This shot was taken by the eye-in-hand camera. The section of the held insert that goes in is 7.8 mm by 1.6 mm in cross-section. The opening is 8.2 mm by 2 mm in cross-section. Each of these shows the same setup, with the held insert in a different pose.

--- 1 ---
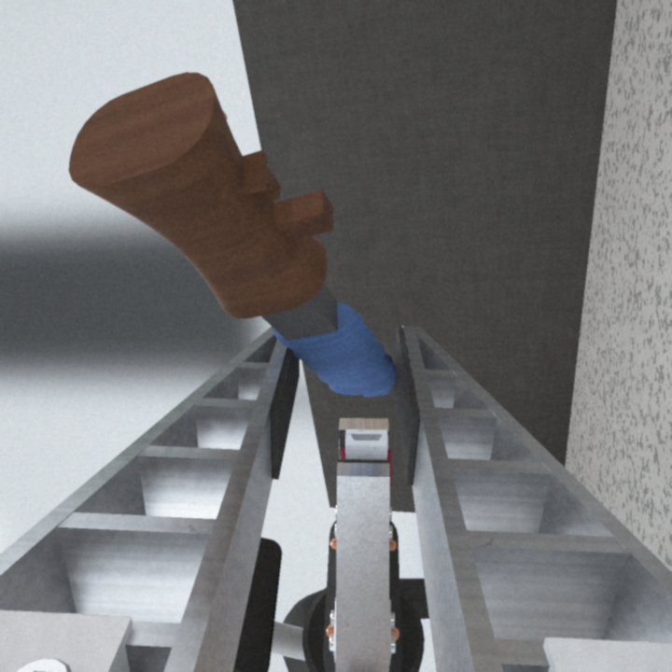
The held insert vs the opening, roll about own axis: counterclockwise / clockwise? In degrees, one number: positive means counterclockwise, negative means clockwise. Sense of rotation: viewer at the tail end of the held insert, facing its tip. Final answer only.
0
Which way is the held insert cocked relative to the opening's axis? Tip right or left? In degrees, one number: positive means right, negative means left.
18
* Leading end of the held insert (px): [377, 392]
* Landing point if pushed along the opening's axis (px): [376, 422]

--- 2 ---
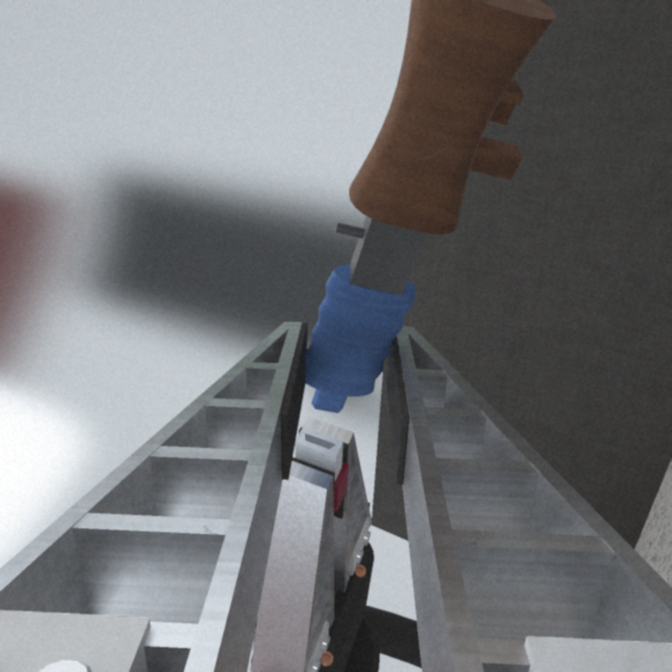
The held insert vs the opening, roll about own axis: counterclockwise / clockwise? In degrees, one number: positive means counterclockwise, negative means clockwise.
20
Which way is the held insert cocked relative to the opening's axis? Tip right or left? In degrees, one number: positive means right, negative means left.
-12
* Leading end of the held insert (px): [326, 408]
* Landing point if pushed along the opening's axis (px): [326, 427]

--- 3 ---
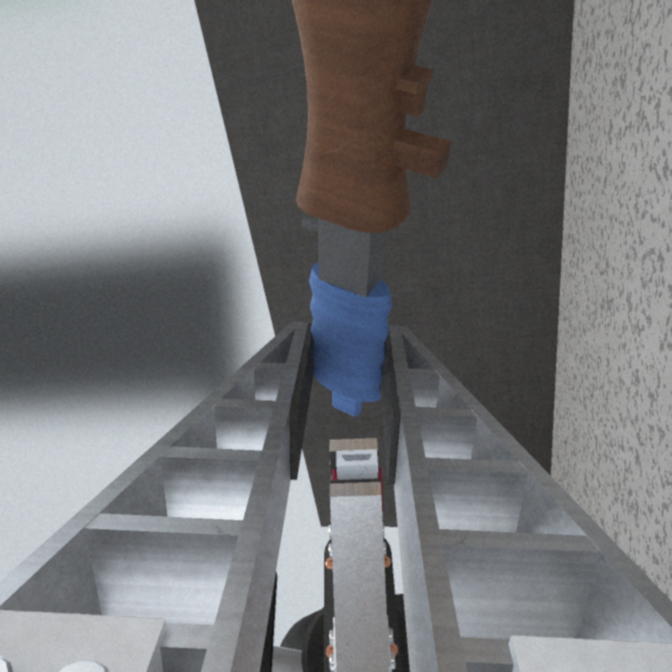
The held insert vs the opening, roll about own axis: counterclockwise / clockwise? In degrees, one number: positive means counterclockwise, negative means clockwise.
-31
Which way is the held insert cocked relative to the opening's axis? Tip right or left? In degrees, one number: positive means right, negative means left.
-3
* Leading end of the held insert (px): [345, 409]
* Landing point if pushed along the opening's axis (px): [347, 455]

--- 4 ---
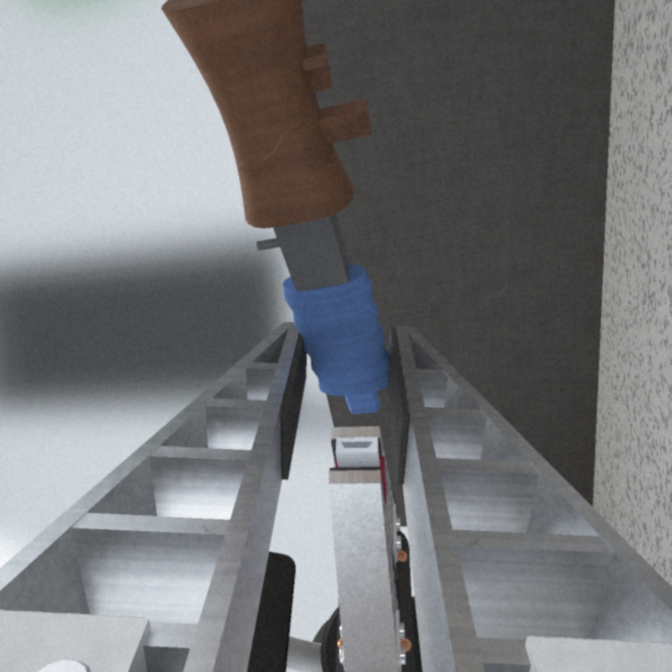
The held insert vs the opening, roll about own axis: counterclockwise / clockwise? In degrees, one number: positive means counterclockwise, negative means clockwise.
0
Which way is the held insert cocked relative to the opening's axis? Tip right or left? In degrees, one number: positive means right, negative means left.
8
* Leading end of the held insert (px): [365, 410]
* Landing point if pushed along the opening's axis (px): [369, 448]

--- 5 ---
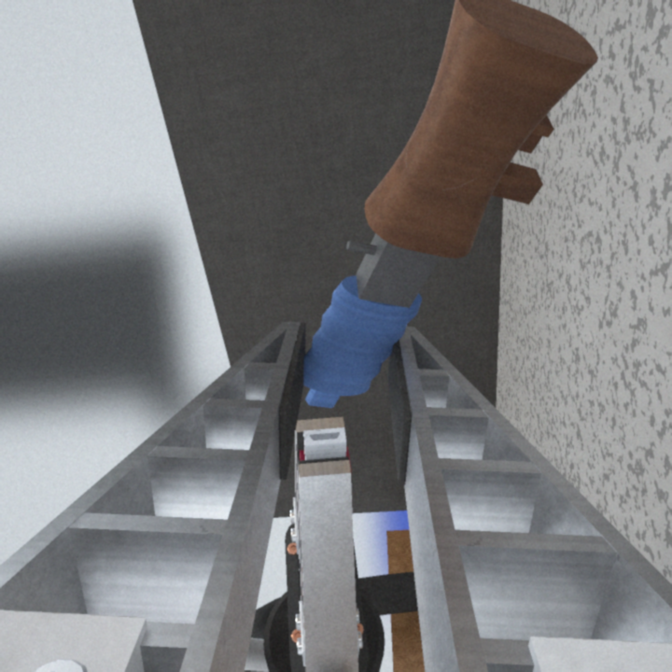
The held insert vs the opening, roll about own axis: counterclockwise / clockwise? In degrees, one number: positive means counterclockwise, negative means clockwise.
-2
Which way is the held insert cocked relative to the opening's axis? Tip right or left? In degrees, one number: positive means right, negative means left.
-17
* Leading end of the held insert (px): [320, 403]
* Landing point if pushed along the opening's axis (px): [321, 439]

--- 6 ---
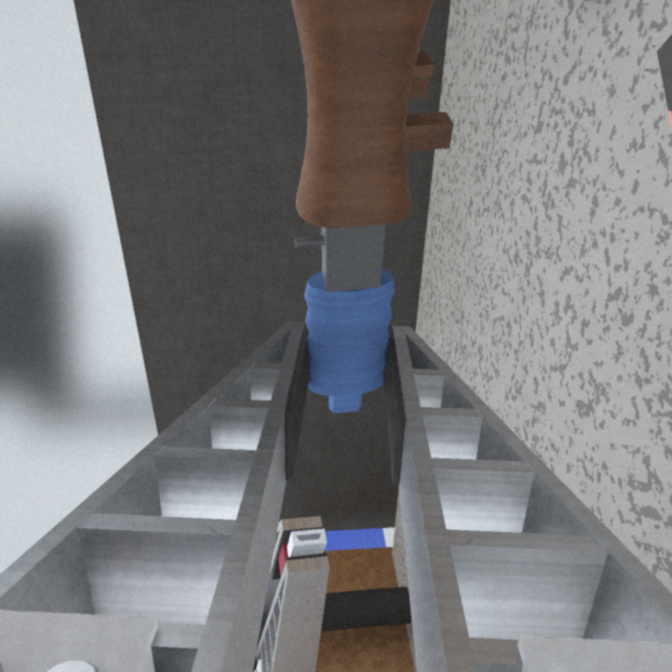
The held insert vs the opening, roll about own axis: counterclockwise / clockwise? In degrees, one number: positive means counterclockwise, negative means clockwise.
-3
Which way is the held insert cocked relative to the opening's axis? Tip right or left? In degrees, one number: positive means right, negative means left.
9
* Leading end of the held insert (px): [345, 409]
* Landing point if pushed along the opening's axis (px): [307, 532]

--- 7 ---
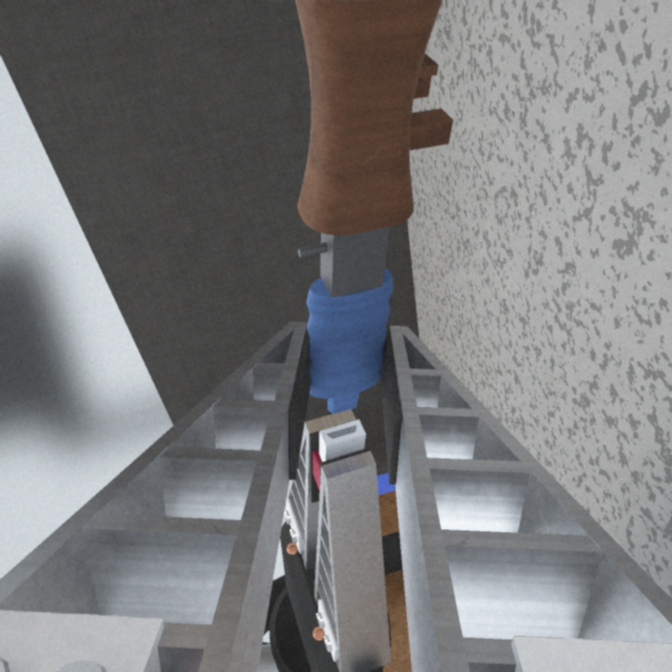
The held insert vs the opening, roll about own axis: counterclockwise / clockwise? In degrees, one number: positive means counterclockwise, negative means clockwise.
0
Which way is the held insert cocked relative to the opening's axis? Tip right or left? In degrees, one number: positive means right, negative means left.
0
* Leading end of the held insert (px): [343, 408]
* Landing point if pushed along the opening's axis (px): [342, 432]

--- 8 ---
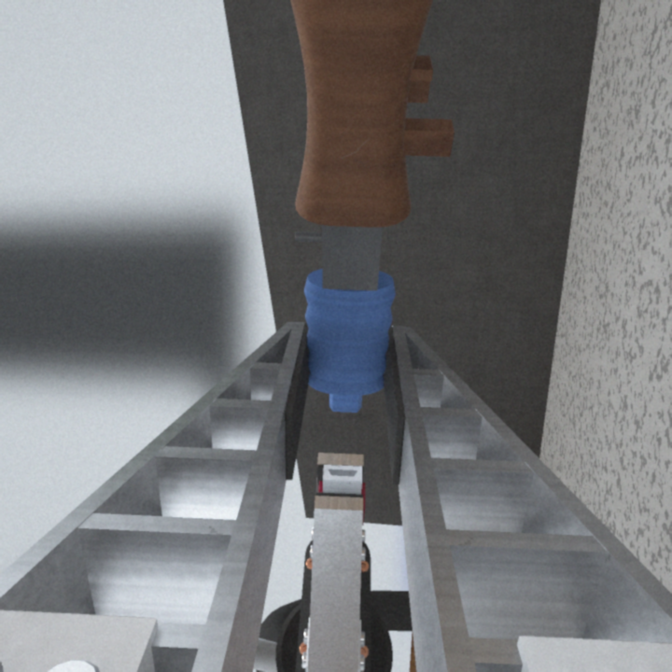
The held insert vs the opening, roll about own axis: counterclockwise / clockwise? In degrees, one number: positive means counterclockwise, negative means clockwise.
0
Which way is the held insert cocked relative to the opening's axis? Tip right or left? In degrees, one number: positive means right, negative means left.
0
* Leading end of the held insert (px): [345, 409]
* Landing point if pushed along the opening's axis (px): [342, 472]
